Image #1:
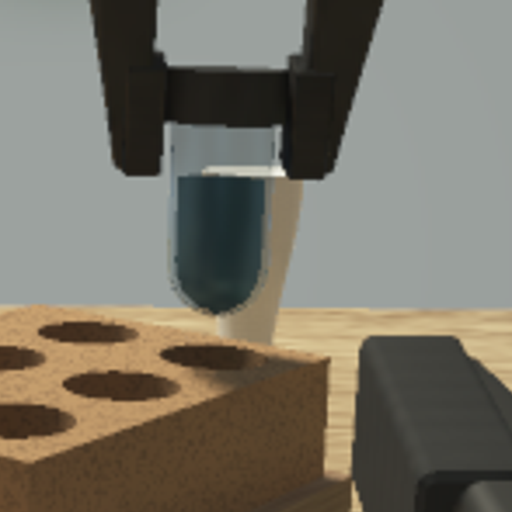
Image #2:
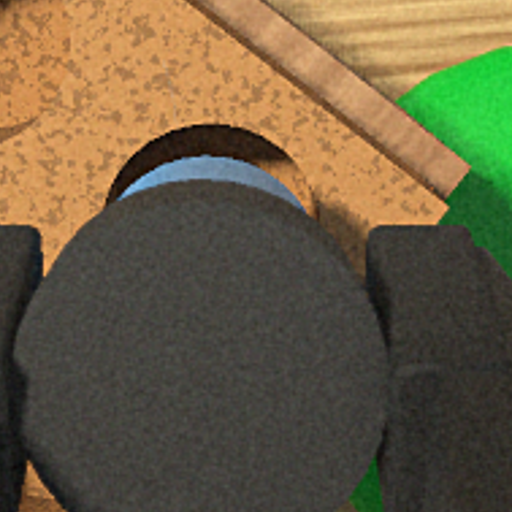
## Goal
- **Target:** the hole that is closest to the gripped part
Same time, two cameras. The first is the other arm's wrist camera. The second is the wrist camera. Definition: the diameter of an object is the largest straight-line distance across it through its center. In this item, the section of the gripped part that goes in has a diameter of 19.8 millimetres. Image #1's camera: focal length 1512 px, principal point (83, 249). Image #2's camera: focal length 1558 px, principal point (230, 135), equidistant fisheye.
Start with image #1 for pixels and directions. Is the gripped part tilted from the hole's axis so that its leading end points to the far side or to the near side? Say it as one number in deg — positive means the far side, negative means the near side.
0

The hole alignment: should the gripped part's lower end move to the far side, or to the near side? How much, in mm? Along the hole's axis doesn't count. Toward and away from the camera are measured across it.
0.0 mm

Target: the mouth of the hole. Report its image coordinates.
(213, 356)

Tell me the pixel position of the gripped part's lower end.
(215, 314)

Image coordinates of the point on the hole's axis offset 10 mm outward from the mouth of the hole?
(216, 307)

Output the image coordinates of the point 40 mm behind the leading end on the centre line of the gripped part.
(224, 111)

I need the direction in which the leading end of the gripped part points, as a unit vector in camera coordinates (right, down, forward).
[-0.03, 0.99, 0.16]

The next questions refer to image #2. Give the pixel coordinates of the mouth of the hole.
(210, 233)

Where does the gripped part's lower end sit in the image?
(209, 249)

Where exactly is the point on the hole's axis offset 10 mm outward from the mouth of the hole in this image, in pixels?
(209, 252)

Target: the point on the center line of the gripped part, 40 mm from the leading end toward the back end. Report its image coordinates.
(201, 357)

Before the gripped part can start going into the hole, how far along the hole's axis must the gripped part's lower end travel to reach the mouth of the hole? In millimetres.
8.5 mm

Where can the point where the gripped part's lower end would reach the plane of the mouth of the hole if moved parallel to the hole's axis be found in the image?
(210, 233)

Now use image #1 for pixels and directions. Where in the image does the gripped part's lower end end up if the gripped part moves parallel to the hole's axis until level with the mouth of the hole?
(213, 356)
